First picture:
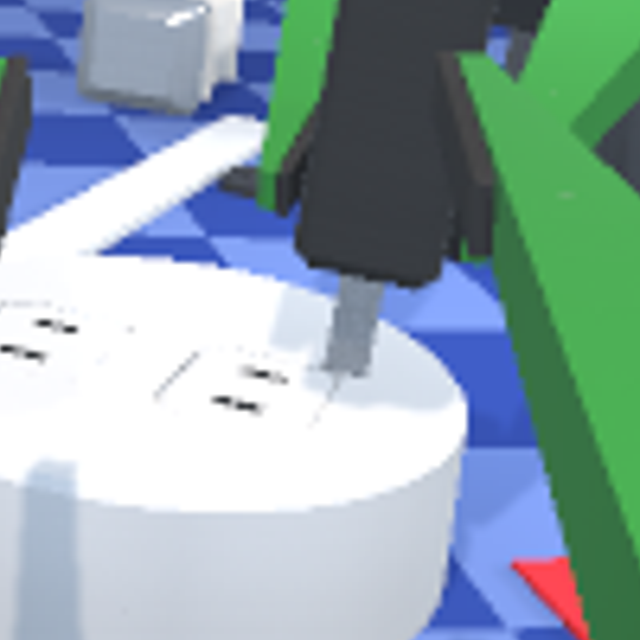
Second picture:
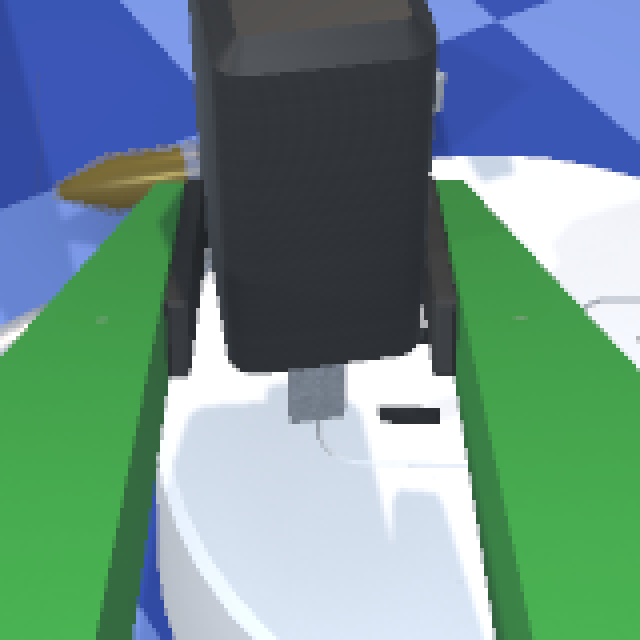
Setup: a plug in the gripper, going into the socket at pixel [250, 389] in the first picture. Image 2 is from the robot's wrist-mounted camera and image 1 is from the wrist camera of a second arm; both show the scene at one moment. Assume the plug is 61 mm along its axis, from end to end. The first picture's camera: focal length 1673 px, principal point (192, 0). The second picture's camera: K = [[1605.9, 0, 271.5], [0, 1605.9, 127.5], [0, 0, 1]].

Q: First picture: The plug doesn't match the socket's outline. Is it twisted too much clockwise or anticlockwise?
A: anticlockwise

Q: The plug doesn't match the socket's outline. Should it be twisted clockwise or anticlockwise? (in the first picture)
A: clockwise

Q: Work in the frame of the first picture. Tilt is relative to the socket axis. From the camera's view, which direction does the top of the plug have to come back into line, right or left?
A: Left

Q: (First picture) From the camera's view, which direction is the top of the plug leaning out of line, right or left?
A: Right

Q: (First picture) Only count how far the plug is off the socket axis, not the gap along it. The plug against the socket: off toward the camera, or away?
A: away

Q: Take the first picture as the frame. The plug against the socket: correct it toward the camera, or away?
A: toward the camera

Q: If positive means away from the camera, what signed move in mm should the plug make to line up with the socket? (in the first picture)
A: -2.8 mm

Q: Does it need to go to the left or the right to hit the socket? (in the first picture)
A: left

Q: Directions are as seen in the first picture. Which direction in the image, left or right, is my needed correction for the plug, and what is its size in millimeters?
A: Left, 13.5 mm

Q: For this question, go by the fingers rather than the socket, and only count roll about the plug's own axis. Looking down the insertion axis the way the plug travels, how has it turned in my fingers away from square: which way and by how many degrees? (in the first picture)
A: Counterclockwise, 9 degrees
